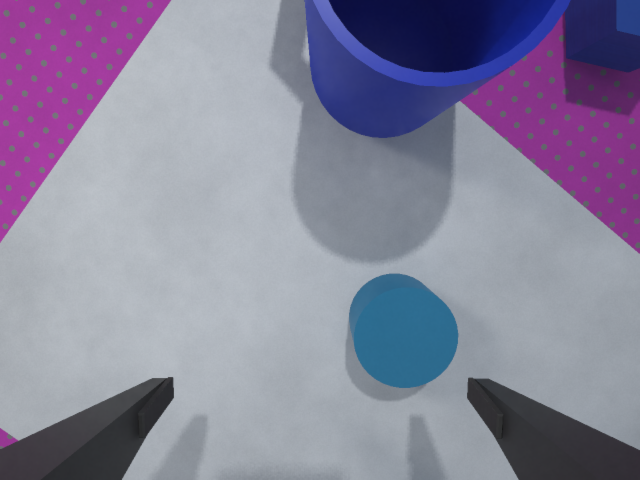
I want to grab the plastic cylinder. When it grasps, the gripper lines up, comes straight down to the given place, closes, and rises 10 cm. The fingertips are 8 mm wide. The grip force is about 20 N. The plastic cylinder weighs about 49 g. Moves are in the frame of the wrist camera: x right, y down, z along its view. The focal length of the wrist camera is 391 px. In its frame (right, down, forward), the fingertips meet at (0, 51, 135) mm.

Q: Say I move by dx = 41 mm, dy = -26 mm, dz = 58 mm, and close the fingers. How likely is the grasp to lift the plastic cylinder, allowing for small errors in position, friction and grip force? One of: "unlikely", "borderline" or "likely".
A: borderline

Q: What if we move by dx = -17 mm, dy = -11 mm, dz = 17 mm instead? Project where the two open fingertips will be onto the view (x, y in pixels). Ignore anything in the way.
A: (148, 342) and (407, 342)

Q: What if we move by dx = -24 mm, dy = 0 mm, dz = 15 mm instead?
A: (126, 371) and (389, 372)

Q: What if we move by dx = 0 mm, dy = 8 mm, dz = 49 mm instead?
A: (212, 364) and (428, 364)

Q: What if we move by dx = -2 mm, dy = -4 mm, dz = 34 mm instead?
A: (198, 349) and (432, 349)

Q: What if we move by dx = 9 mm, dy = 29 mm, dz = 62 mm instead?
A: (238, 397) and (438, 398)

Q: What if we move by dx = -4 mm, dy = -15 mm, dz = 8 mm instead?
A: (170, 339) and (448, 339)

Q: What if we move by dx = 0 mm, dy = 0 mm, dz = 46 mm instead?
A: (211, 349) and (429, 349)
